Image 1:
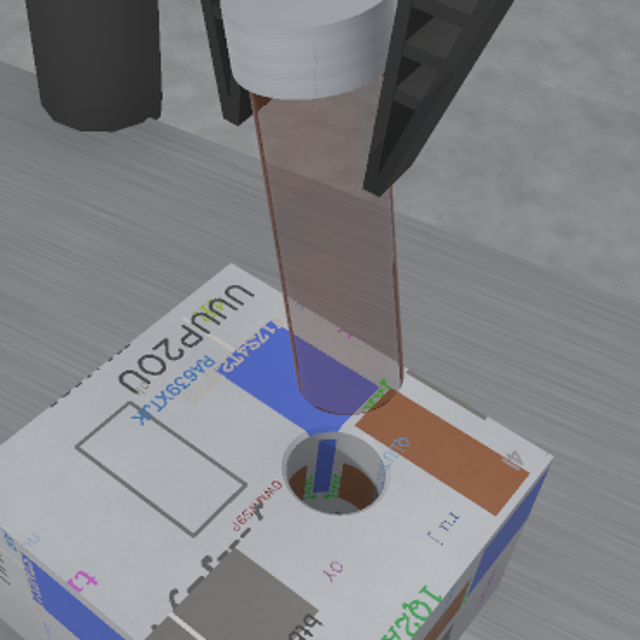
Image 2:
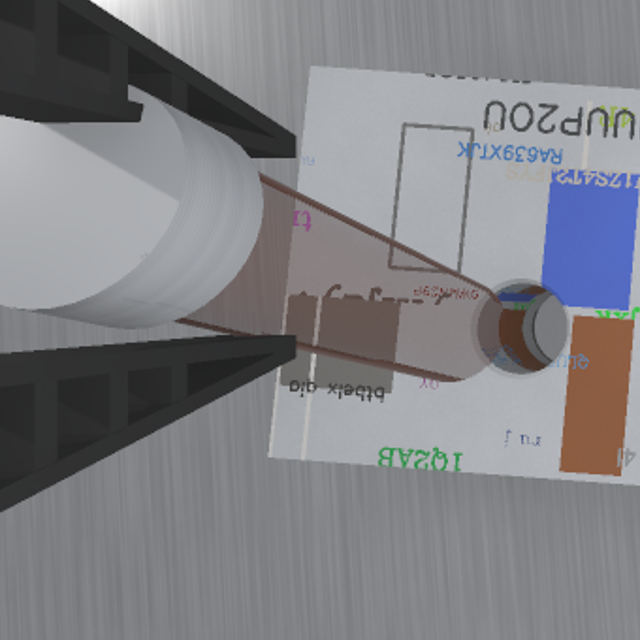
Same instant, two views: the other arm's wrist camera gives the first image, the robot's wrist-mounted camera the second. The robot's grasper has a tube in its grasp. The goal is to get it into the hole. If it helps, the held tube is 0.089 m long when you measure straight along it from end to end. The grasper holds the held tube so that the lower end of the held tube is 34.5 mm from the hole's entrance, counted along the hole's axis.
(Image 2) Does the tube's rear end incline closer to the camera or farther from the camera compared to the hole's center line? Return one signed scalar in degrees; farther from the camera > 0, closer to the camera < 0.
1

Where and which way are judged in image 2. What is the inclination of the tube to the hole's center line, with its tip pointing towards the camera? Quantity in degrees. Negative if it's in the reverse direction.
1

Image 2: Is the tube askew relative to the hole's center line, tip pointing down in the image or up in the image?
Down

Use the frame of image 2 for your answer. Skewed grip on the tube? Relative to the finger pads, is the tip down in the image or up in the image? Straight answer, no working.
Down

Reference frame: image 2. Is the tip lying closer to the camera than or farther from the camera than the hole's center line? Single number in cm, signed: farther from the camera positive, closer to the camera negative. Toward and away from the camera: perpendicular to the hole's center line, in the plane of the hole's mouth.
-0.01
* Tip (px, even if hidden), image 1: x=350, y=379
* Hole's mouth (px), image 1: x=336, y=468
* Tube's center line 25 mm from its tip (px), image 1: x=340, y=293
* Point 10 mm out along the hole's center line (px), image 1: x=339, y=445
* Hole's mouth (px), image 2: x=520, y=328
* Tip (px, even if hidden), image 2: x=456, y=330
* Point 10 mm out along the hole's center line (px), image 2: x=504, y=329
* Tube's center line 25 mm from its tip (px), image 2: x=391, y=307
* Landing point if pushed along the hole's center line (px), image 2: x=521, y=329
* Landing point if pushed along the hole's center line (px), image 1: x=336, y=468

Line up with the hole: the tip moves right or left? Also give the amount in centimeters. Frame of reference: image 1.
0.02 cm left
